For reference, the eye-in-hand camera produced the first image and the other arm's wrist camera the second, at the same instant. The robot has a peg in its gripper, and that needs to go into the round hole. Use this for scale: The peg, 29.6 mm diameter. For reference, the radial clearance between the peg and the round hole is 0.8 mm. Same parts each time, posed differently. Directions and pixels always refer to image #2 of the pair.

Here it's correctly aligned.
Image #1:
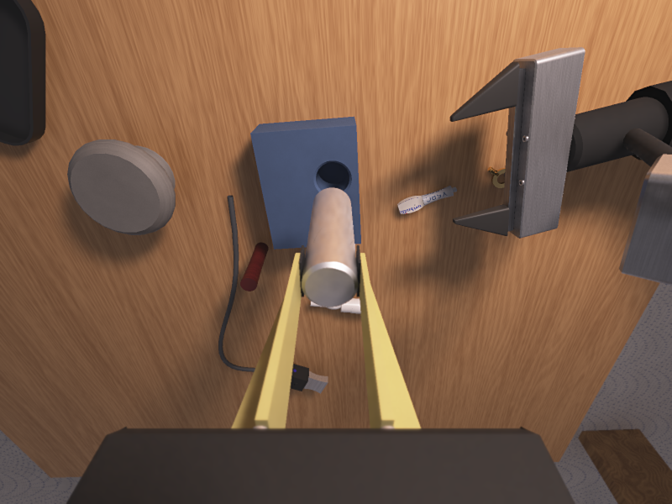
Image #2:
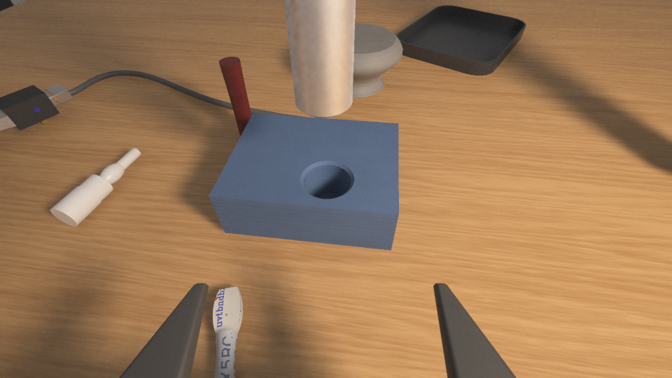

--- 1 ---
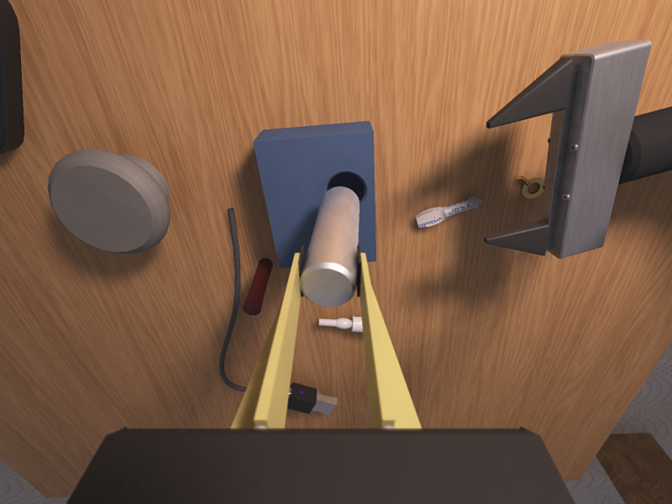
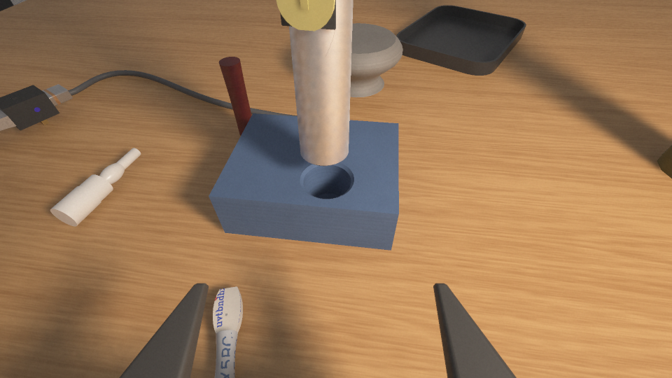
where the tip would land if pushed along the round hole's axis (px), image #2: (325, 173)

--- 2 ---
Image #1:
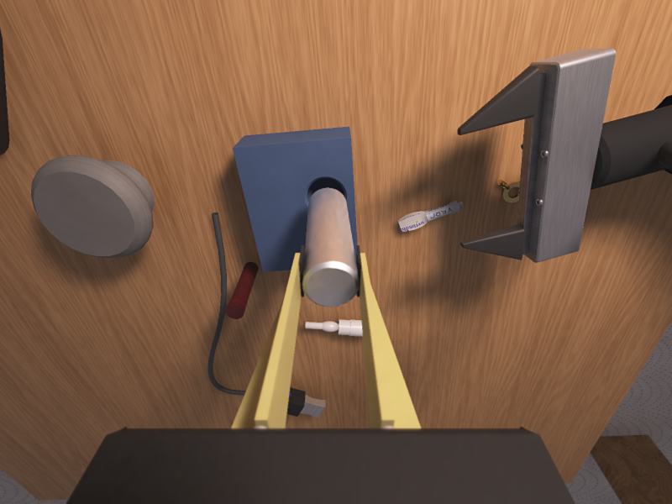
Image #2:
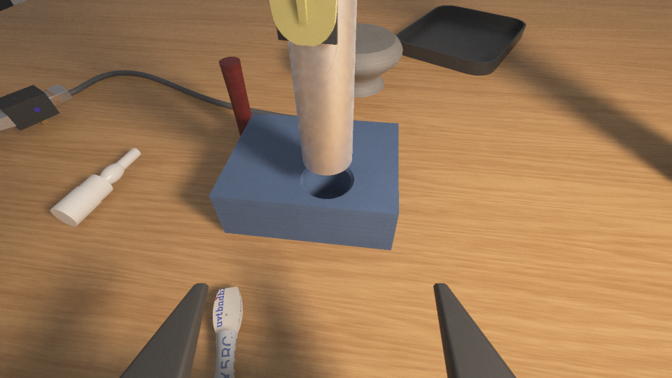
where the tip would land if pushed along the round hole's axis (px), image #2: (328, 181)

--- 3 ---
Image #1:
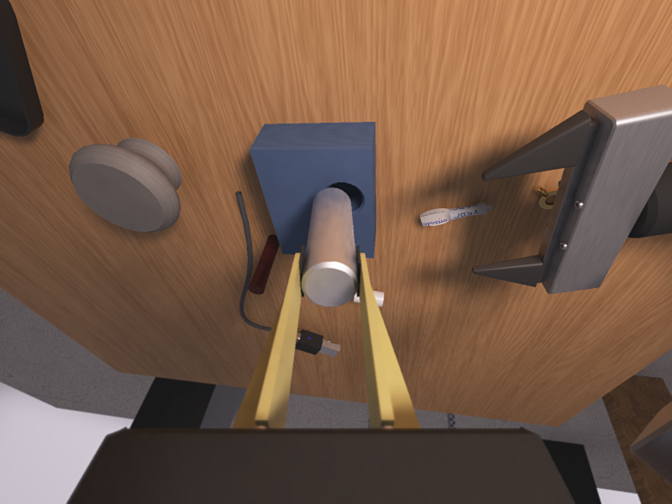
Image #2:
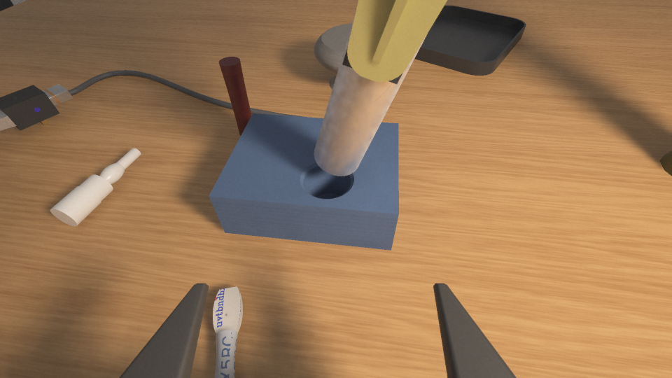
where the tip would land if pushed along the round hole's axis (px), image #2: (336, 172)
